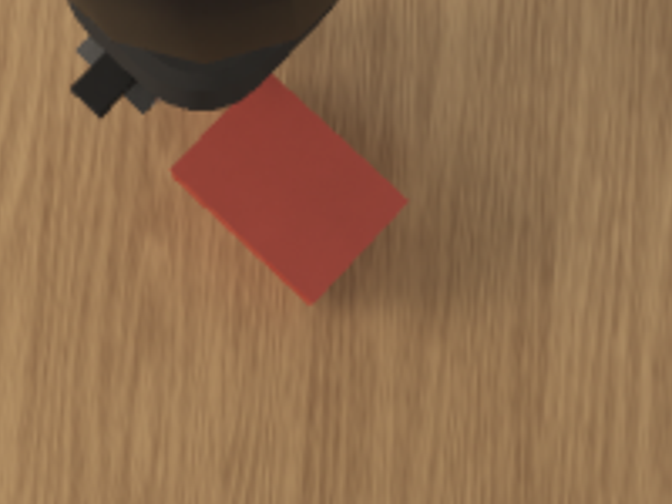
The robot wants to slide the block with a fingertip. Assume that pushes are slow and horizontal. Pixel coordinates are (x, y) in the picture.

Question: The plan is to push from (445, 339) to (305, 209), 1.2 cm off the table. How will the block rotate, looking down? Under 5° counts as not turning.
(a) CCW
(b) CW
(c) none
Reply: c
